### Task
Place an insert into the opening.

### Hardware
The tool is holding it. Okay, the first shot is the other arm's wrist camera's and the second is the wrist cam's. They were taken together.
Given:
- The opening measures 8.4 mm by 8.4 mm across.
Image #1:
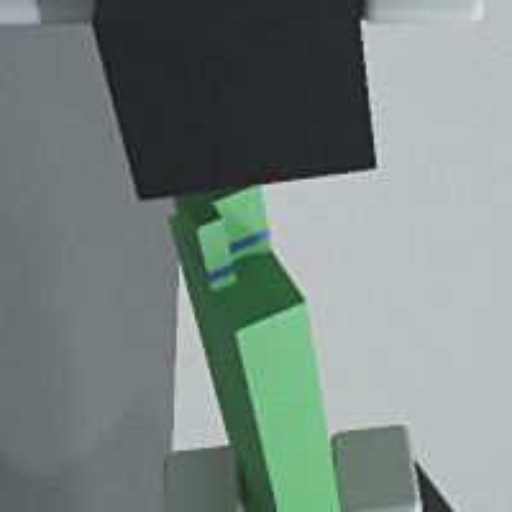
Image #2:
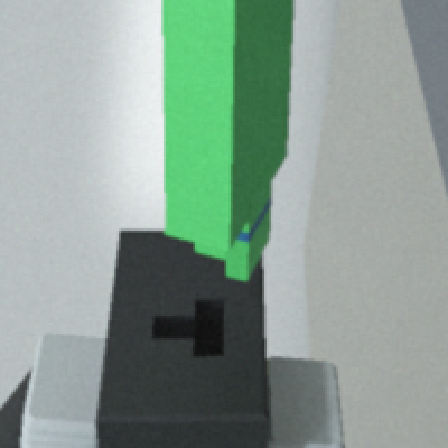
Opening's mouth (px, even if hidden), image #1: (252, 106)
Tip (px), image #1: (219, 191)
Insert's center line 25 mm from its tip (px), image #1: (257, 364)
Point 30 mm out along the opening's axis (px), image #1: (298, 357)
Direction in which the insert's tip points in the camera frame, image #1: [-0.14, -0.73, -0.67]
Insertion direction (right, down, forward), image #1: [-0.15, -0.79, -0.59]
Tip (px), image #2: (228, 253)
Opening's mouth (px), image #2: (188, 327)
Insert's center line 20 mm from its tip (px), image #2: (231, 105)
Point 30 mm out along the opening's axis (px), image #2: (183, 129)
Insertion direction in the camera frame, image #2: [-0.03, 0.82, 0.57]
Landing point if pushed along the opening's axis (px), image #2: (228, 312)
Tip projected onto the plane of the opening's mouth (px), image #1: (199, 100)
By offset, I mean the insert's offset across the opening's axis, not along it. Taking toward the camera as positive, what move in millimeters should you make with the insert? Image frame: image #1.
2.7 mm
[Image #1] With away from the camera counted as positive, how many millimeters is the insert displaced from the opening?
2.7 mm
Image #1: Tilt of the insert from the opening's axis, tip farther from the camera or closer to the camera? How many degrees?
6° closer
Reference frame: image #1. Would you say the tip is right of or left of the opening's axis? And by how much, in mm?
4.4 mm left
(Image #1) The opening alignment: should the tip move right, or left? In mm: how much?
4.4 mm right
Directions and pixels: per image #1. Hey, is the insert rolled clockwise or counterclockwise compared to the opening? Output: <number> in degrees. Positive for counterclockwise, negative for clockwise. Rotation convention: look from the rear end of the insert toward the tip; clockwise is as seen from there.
-22
